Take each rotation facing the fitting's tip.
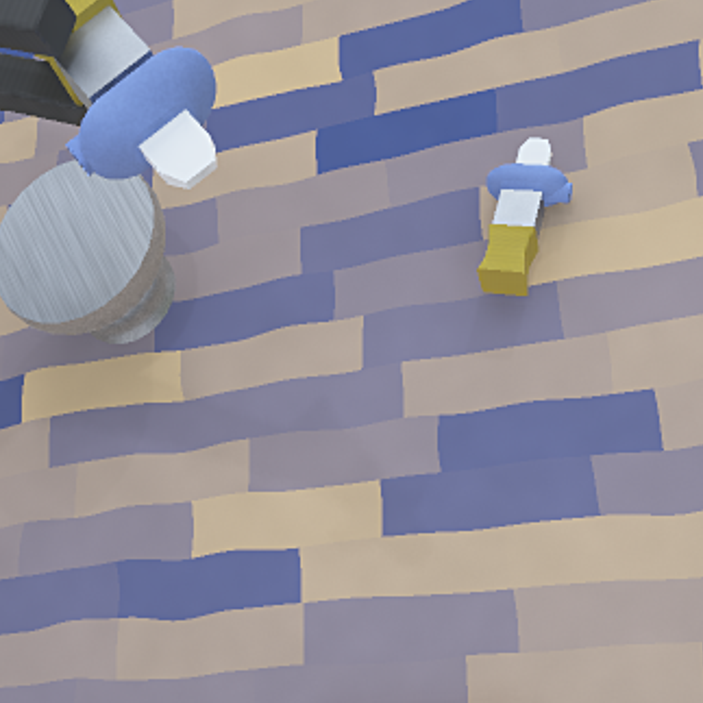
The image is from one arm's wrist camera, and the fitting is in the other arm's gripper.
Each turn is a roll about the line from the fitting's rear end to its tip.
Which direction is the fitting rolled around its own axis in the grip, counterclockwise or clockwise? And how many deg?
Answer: Clockwise, 8°
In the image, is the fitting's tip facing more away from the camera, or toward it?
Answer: Toward
